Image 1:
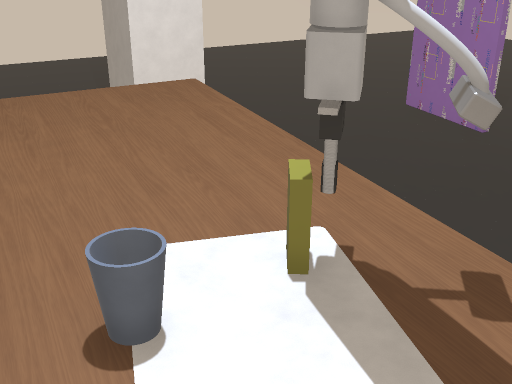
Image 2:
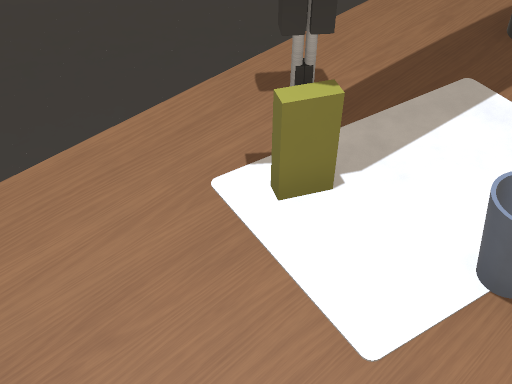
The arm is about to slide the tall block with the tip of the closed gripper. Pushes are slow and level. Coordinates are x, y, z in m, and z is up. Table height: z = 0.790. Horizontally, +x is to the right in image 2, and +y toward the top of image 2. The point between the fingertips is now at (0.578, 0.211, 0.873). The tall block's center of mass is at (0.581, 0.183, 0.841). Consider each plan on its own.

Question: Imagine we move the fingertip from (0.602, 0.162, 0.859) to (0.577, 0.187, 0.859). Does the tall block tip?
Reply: Yes.

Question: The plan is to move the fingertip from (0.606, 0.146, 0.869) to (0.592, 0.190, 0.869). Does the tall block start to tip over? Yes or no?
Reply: Yes

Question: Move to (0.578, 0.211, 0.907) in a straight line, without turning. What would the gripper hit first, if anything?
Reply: Nothing

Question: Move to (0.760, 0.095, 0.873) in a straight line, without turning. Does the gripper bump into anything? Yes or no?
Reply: Yes
